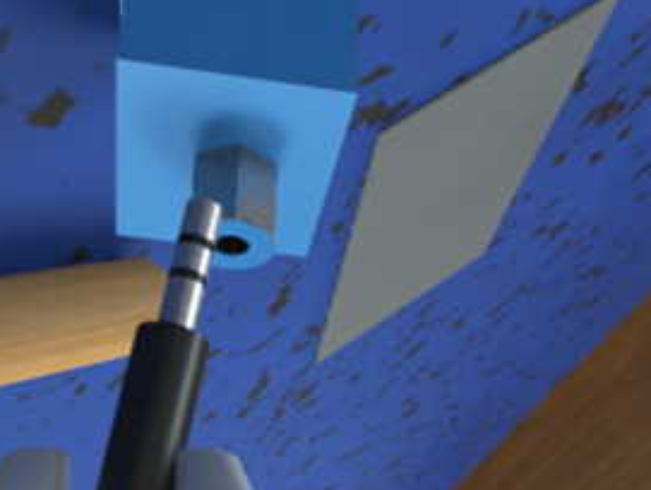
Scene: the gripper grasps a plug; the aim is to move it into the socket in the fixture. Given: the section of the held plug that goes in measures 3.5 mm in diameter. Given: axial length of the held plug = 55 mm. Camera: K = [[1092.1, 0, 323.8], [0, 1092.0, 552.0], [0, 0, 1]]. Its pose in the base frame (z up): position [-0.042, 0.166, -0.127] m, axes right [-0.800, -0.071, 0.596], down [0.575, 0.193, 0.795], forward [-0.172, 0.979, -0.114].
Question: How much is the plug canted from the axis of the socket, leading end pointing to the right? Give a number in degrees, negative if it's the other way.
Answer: 9
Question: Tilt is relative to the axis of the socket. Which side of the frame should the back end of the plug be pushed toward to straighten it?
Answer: Right
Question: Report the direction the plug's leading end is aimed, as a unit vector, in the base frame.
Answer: [-0.74, 0.05, -0.68]
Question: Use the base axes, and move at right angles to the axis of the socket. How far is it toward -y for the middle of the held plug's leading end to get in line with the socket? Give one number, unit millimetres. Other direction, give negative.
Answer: -10.9
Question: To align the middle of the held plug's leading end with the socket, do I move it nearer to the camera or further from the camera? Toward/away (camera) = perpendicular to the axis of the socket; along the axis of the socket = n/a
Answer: Further
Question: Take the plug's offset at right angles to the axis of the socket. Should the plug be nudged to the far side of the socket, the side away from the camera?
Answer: Yes
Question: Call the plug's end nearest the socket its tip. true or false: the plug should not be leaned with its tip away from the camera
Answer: false
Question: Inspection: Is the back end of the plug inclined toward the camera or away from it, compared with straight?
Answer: The back end is inclined 2° away from the camera.
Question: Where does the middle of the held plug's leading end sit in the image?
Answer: (205, 203)
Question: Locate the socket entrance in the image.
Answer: (230, 245)
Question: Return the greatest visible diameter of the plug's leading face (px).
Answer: 27 px
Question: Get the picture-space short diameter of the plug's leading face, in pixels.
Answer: 14 px
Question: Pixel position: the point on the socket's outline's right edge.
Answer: (249, 246)
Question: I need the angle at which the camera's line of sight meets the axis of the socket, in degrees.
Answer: 58°
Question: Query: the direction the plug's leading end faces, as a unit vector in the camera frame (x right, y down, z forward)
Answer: [0.18, -0.95, 0.26]
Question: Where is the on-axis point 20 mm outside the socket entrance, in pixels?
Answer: (222, 423)
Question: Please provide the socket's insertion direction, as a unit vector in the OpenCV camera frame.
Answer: [0.02, -0.96, 0.28]
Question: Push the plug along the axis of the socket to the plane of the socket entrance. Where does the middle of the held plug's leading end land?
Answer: (206, 180)
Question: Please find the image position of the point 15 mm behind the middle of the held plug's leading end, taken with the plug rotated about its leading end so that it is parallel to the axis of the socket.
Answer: (197, 349)
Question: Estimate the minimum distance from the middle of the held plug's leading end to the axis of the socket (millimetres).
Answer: 11.2 mm
